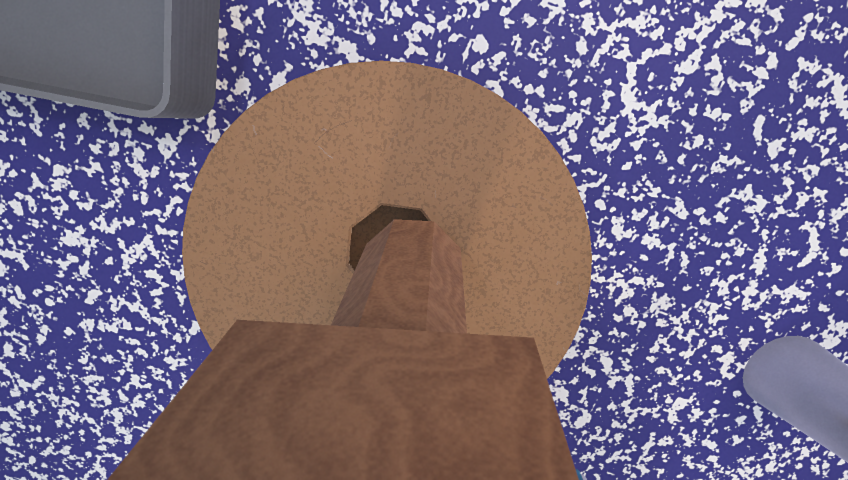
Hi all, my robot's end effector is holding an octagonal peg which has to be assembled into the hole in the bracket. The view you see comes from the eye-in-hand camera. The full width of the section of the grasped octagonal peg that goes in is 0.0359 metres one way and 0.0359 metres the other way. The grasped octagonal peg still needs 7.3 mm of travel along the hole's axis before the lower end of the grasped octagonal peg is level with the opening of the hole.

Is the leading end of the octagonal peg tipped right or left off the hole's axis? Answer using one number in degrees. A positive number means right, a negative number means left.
1
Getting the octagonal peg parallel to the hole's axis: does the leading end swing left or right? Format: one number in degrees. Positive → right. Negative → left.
-1
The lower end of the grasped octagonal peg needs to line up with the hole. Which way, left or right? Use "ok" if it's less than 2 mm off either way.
left
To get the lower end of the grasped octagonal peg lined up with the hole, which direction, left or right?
left
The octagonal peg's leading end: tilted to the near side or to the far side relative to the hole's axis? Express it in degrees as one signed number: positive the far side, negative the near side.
-8
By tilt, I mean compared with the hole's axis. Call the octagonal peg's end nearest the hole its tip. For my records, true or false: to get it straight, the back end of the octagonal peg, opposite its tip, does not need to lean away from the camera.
True
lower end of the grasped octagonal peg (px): (412, 263)
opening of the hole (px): (395, 252)
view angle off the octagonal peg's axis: 27 deg
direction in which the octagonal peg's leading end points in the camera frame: [0.06, -0.40, 0.92]
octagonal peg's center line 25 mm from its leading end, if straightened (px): (410, 288)
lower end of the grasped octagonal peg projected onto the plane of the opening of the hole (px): (413, 257)
